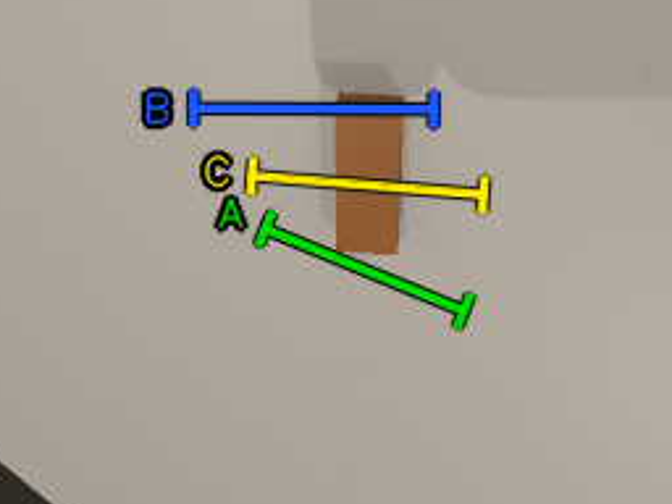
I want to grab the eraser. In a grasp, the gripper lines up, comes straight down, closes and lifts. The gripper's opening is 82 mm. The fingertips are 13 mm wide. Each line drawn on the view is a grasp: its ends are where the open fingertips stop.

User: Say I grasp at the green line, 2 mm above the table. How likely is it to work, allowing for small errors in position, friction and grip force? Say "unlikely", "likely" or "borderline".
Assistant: unlikely
